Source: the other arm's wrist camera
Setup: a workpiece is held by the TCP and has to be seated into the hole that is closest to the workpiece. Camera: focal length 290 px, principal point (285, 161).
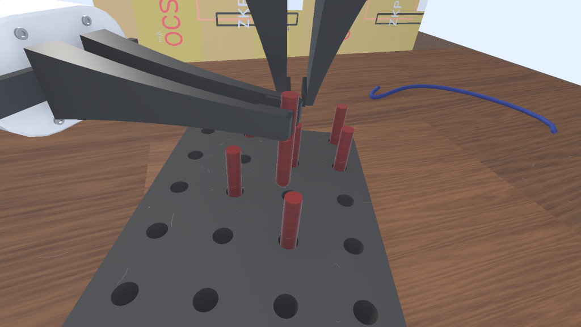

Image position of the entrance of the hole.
(290, 195)

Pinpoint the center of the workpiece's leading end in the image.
(282, 185)

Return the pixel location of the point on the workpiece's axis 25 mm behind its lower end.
(285, 145)

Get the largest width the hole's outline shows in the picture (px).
17

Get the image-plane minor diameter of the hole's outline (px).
12

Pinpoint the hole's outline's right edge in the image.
(298, 196)

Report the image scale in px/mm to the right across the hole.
1.8

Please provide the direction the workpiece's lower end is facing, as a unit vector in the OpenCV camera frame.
[-0.07, 0.80, 0.59]

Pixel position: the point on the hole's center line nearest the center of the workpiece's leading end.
(291, 184)

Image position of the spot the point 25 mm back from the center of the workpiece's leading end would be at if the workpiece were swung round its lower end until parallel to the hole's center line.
(285, 145)

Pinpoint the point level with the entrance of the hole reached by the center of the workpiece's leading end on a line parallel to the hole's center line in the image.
(281, 196)
